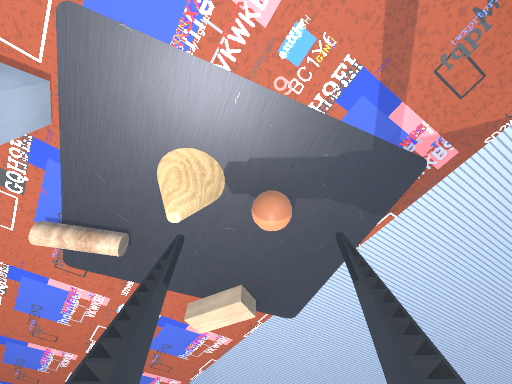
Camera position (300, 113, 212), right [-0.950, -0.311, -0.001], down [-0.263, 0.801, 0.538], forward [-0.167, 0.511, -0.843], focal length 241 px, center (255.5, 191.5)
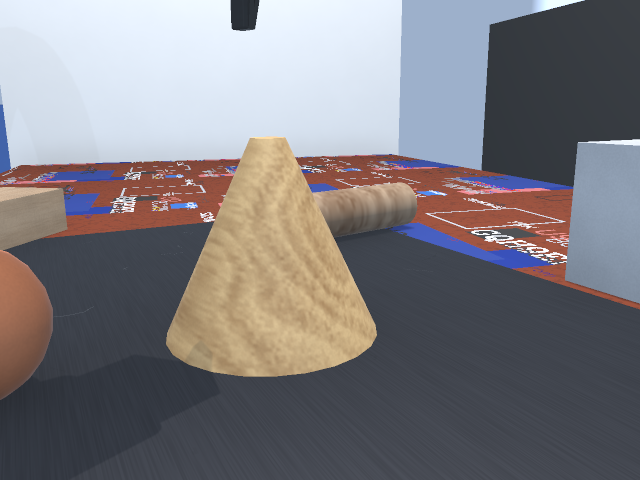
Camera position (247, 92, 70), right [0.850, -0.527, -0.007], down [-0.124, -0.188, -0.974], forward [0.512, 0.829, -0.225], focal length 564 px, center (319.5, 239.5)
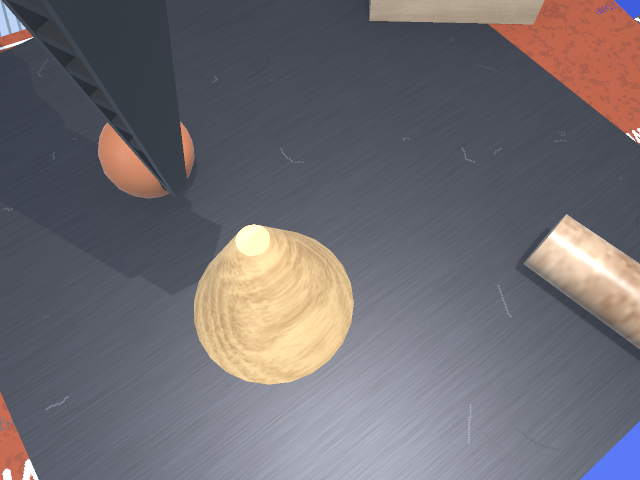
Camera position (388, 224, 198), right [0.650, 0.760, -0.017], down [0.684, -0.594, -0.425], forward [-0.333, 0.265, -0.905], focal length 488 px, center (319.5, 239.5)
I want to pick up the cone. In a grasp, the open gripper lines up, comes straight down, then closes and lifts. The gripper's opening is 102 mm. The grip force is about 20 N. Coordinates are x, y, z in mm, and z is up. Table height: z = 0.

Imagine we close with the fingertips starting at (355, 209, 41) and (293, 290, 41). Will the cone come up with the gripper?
Yes
